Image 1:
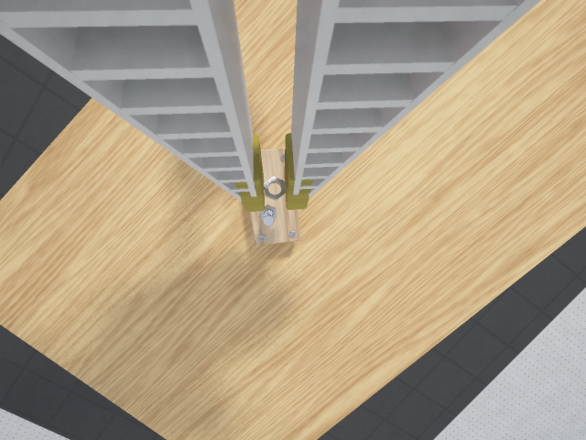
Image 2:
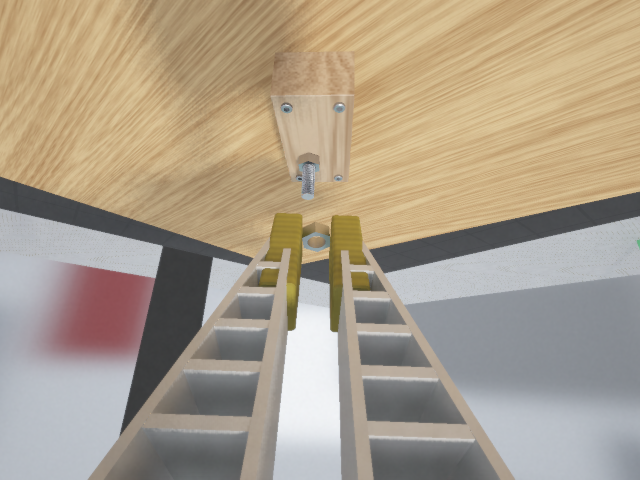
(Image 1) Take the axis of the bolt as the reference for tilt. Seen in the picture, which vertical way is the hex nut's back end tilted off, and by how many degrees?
Up, 20°
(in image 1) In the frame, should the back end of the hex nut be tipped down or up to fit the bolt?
down
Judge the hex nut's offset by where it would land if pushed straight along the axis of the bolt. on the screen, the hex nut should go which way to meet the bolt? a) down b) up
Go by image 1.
a
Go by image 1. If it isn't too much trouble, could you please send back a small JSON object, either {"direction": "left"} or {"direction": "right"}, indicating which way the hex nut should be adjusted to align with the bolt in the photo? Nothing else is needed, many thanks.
{"direction": "left"}
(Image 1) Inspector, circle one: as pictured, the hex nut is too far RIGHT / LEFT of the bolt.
Right
